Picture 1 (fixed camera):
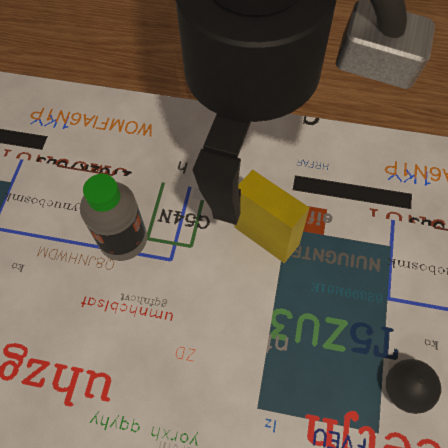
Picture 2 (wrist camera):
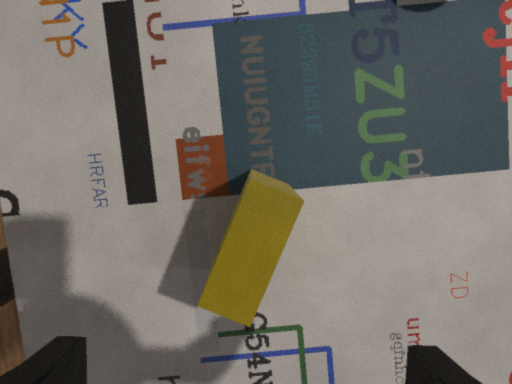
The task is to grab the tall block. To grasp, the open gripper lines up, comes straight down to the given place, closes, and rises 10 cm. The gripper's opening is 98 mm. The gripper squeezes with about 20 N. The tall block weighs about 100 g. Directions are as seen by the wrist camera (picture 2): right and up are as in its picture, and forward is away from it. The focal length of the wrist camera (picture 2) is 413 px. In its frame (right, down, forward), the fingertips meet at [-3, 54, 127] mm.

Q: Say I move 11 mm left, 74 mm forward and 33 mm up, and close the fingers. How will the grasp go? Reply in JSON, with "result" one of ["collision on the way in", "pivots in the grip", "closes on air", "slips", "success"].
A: {"result": "success"}

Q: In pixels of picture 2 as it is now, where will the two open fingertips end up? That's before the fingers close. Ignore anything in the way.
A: [125, 231] and [327, 237]
